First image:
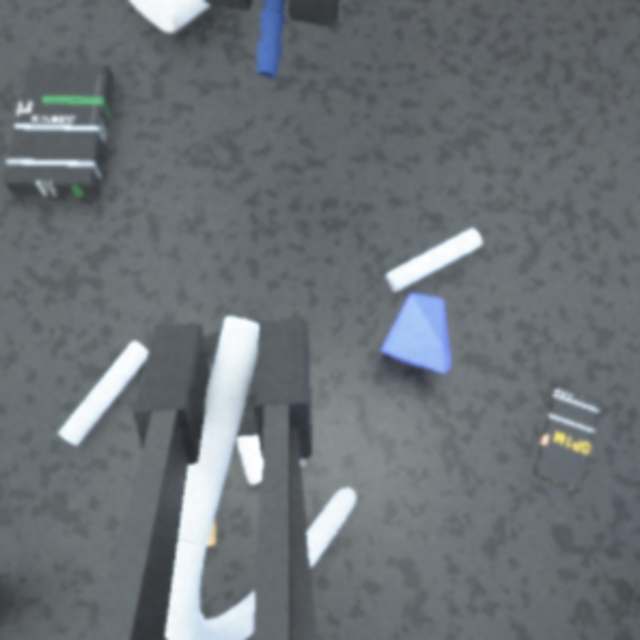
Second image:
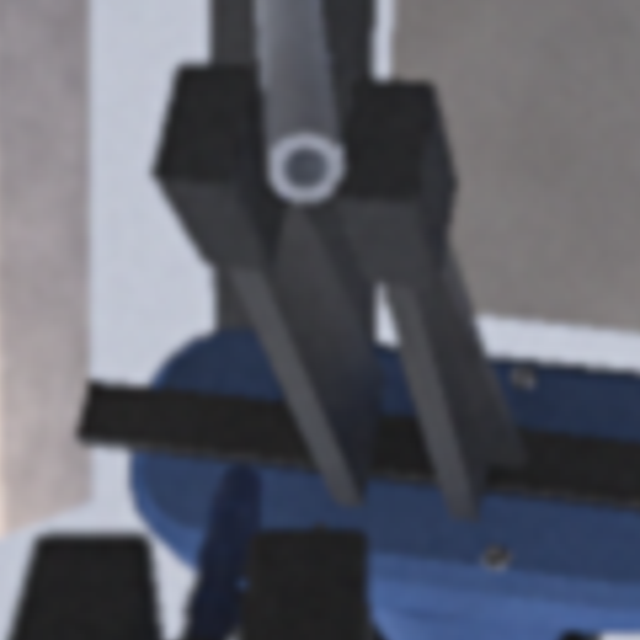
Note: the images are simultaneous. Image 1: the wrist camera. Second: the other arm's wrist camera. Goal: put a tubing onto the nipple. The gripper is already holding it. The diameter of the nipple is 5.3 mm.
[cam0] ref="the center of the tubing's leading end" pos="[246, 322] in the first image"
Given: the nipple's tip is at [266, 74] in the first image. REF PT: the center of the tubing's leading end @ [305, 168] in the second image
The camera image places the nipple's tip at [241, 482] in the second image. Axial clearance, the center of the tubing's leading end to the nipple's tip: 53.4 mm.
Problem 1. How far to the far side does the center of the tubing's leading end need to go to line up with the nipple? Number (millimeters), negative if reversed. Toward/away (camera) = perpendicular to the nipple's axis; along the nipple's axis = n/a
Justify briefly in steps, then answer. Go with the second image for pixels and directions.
The second image: leading end at [305, 168], nipple at [241, 482]
The first image: leading end at [246, 322], nipple at [266, 74]
Let g be the gap along the axis, d the offset away from the second image's camera, and s the offset to the right in the second image
s ≈ -0.9 mm
In the second image it looks 38.2 mm out along the axis: 0.62 g - 0.78 d = 38.2
In the first image it looks 53.1 mm out along the axis: 0.96 g - 0.25 d - 0.09 s = 53.1
Solving: g = 53.6 mm, d = -6.4 mm
Answer: +6.4

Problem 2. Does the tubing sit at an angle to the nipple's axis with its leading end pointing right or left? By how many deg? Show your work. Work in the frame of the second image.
Leading end at [305, 168]
30 mm back along its center line: [294, 65]
If it were straight, that would be at [330, 65]
The difference has a component of 35.1 px left
At about 7.55 px/mm, that's 35.1 / 7.55 = 4.6 mm
Its back end leans asin(4.6 / 30) = 9° that way, so its leading end points right
Answer: 9 degrees right
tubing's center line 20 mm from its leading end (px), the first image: [222, 409]
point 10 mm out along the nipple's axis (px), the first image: [261, 121]
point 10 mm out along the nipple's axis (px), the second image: [255, 422]
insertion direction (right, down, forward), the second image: [-0.04, 0.59, -0.81]
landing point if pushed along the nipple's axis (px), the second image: [244, 427]
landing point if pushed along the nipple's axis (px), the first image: [271, 83]
